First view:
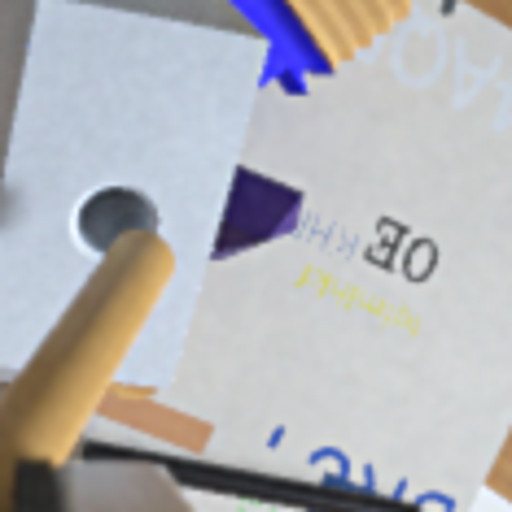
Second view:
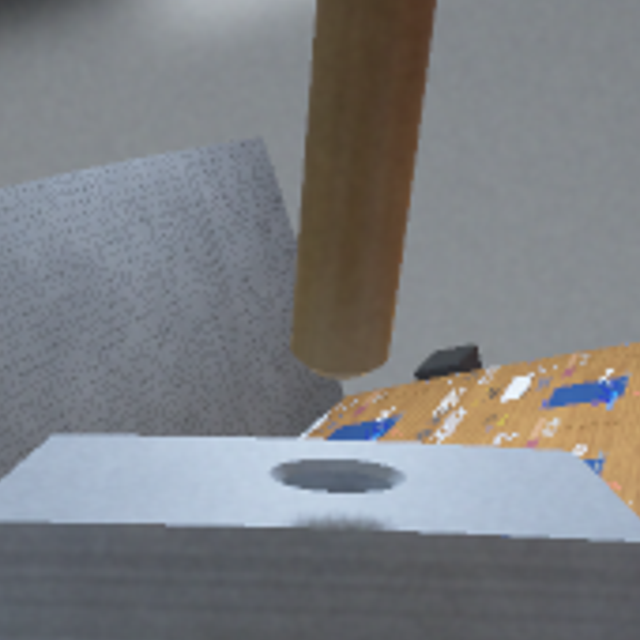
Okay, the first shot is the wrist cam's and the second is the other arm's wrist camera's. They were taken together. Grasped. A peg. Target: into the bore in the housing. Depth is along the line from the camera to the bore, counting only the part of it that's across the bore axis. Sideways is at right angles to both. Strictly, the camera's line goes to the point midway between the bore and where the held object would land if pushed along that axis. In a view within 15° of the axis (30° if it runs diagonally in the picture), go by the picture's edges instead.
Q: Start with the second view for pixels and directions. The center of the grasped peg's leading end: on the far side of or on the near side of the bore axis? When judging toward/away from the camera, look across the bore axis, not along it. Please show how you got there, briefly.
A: The second view: leading end at (338, 362), bore at (337, 474)
The first view: leading end at (145, 256), bore at (114, 223)
Let g be the gap along the axis, d the offset away from the second view's camera, and s the offset to the right in the second view
s ≈ -0.2 mm
In the second view it looks 7.2 mm out along the axis: 0.97 g + 0.25 d = 7.2
In the first view it looks 1.7 mm across the axis (right is positive): 0.85 d - 0.53 s = 1.7
Solving: g = 6.9 mm, d = 1.9 mm
Answer: Far side
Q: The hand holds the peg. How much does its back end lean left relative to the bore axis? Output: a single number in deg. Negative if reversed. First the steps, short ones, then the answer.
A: Leading end at (338, 362)
20 mm back along its center line: (370, 61)
If it were straight, that would be at (348, 53)
The difference has a component of 20.8 px right
At about 17.32 px/mm, that's 20.8 / 17.32 = 1.2 mm
Its back end leans asin(1.2 / 20) = 3° that way, so its leading end points left
Answer: -3
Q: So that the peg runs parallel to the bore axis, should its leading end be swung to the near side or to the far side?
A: Near side
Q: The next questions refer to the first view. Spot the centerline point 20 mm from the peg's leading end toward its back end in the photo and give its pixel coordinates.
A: (82, 352)
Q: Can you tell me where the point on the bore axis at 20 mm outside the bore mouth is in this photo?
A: (148, 322)
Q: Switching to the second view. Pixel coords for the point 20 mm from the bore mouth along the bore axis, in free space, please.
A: (348, 159)
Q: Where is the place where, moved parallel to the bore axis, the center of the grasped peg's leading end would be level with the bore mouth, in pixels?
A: (334, 467)
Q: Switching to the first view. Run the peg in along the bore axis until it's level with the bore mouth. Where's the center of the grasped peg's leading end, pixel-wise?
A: (133, 225)
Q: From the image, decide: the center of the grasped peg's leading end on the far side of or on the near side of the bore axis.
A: Far side
